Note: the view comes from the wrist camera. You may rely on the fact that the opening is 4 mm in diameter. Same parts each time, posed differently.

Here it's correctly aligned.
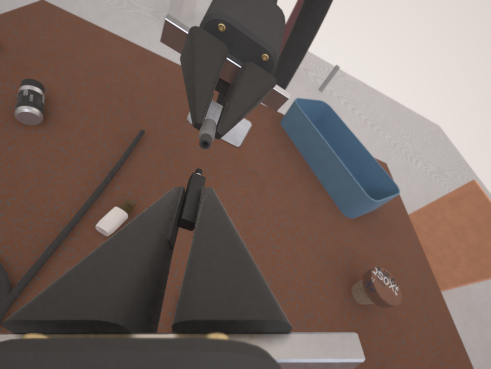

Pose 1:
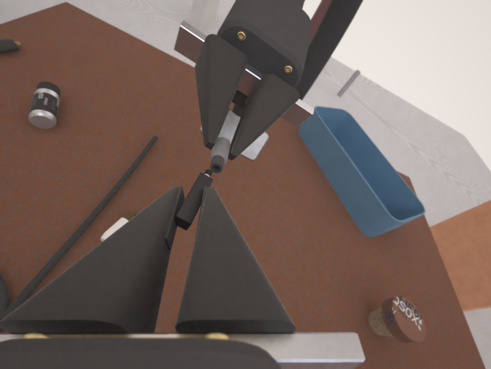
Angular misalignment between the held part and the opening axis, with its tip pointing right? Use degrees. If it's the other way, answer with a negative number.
8.0
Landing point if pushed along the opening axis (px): (210, 168)

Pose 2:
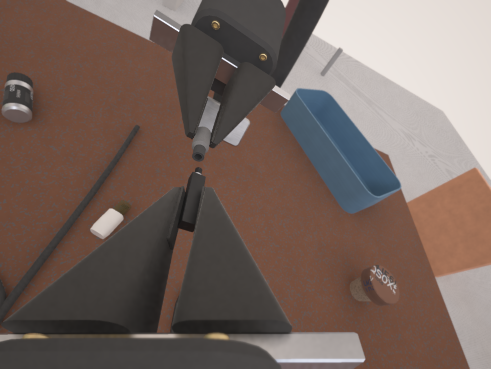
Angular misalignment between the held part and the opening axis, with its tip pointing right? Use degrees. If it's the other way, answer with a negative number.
0.0
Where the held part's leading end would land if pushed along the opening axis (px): (201, 153)
